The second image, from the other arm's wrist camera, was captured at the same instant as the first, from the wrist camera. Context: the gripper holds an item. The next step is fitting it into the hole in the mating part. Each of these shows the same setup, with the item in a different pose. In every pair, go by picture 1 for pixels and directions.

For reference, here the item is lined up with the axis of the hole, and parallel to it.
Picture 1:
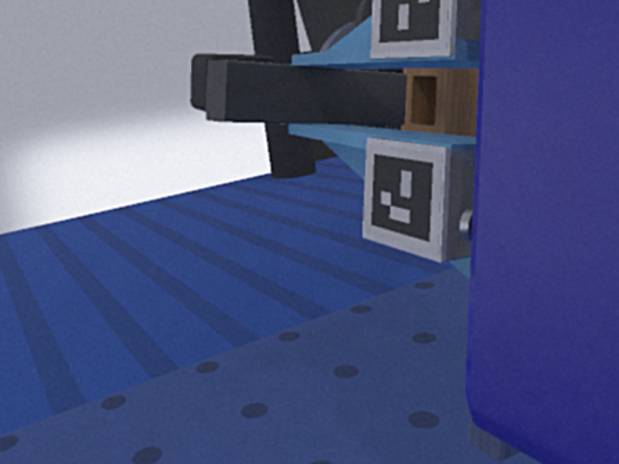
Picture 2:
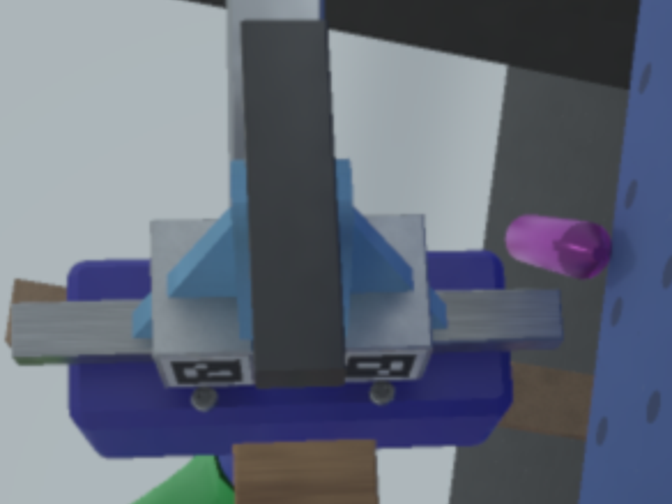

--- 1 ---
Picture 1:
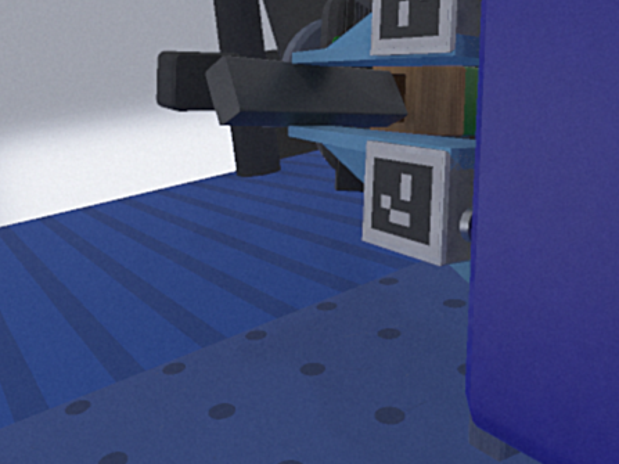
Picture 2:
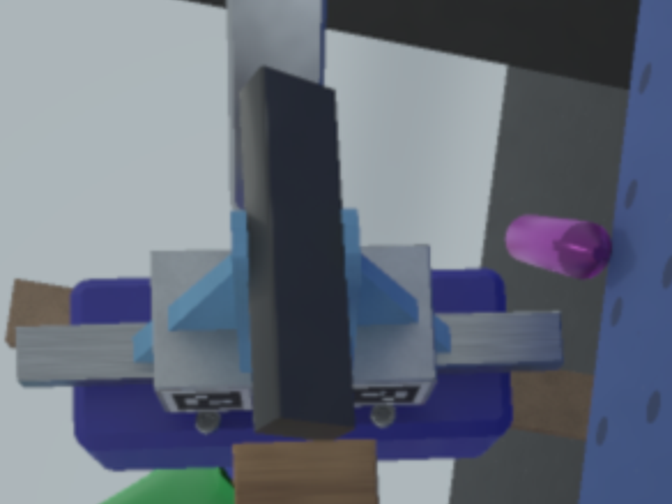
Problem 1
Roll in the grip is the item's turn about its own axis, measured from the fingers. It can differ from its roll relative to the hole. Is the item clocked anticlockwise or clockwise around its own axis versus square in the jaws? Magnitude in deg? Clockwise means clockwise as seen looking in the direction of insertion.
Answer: Anticlockwise, 29.1°
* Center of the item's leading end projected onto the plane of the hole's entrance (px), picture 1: [397, 99]

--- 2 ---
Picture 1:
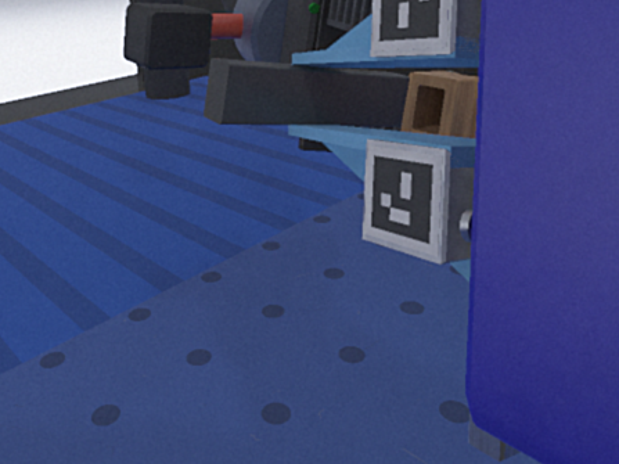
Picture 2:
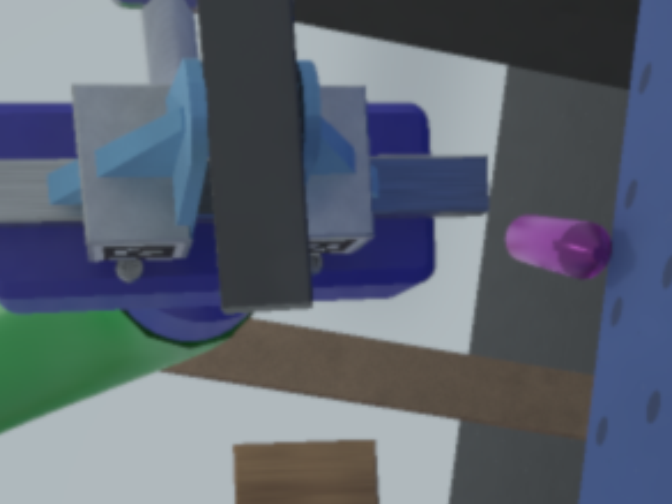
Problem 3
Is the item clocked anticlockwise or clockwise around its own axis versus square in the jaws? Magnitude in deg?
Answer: Clockwise, 10.2°
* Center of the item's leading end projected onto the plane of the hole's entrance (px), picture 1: [430, 95]

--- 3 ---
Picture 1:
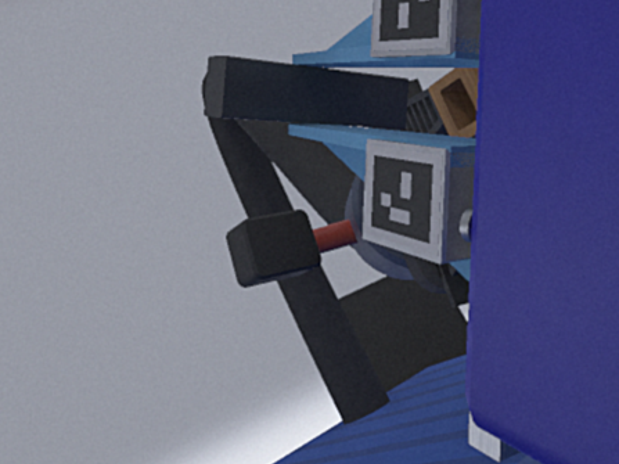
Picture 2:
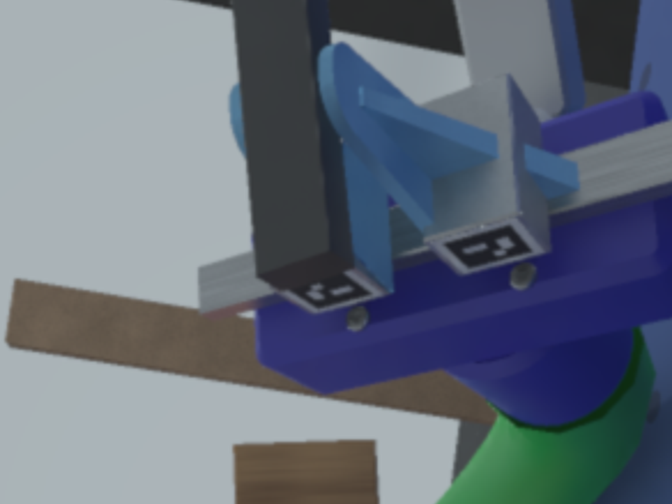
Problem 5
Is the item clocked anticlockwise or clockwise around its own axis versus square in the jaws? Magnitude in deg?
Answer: 0.0°
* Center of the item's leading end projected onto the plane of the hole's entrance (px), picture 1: [465, 106]

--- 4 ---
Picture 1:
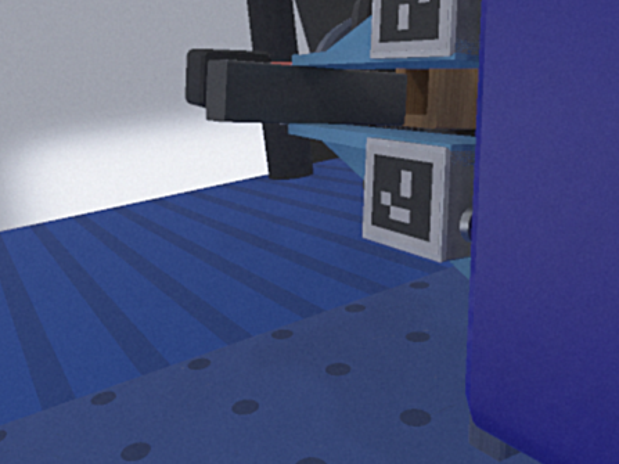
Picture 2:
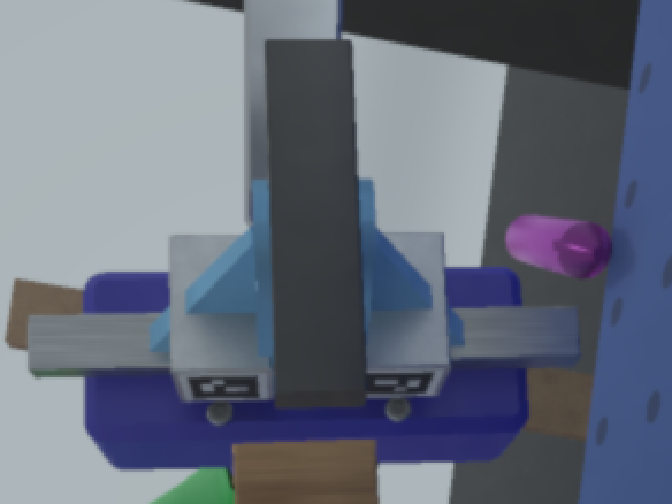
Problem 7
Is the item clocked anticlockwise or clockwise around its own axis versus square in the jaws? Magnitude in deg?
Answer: 0.0°
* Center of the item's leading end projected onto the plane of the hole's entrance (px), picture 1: [415, 100]
